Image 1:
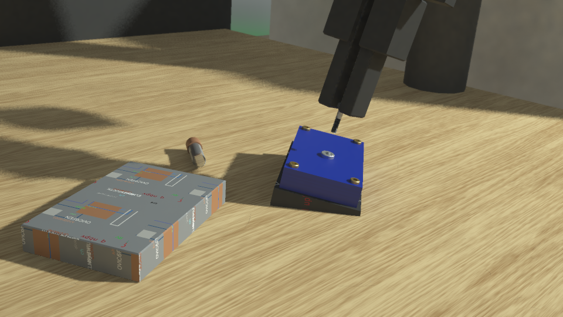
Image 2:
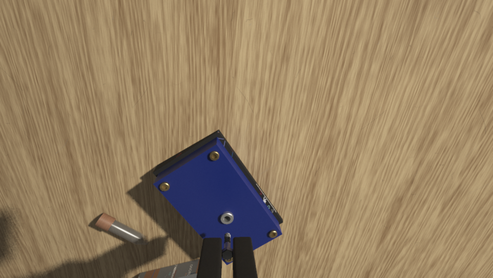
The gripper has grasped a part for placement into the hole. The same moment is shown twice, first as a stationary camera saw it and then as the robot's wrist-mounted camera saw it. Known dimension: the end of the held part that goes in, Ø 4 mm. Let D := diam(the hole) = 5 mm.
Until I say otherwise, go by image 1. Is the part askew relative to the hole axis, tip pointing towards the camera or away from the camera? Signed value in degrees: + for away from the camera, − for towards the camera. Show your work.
If it were straight, the part would be seen about 72° from end-on
It's seen about 81° from end-on
Its tail end leans 81 - 72 = 9° away from the camera, so its tip points towards the camera
Answer: -9

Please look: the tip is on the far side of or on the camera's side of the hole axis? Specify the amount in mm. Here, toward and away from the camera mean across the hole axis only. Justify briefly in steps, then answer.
Image 1: tip at [333, 132], hole at [328, 153]
Image 2: tip at [227, 235], hole at [227, 219]
Let g be the gap along the axis, d the offset away from image 1's camera, and s the offset to the right in image 1
s ≈ -0.3 mm
In image 1 it looks 14.5 mm out along the axis: 0.94 g + 0.34 d = 14.5
In image 2 it looks 10.2 mm out along the axis: 0.62 g - 0.67 d - 0.41 s = 10.2
Solving: g = 15.6 mm, d = -0.6 mm
Answer: Camera's side, 0.6 mm
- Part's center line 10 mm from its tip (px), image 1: [338, 118]
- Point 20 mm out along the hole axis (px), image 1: [335, 126]
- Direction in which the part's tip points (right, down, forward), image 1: [-0.32, 0.92, 0.22]
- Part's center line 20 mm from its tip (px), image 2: [227, 255]
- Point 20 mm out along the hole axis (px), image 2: [227, 239]
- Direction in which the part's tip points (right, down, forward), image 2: [-0.07, -0.17, 0.98]
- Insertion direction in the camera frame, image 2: [-0.09, -0.34, 0.94]
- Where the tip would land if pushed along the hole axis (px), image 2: [227, 219]
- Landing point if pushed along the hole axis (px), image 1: [327, 153]
